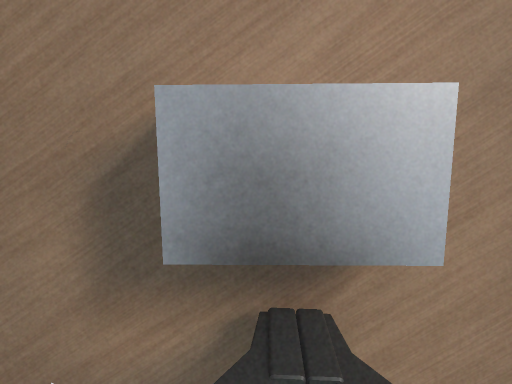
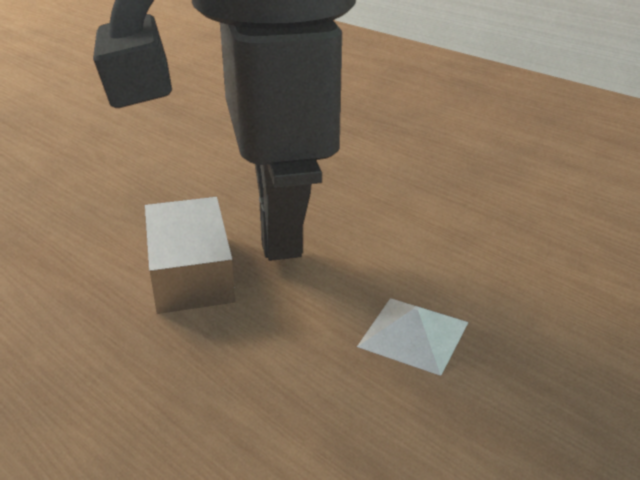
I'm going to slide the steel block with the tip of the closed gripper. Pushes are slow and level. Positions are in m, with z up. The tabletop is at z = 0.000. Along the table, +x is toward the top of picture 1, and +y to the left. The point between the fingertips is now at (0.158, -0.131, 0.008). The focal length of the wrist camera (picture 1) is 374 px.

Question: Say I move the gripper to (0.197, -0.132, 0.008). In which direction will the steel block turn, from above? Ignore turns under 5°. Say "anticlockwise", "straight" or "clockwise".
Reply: straight

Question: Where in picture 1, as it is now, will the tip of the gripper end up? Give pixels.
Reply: (297, 210)

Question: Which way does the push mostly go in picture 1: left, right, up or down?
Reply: up

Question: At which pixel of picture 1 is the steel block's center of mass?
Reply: (298, 171)

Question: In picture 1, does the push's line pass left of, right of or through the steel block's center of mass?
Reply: Through it
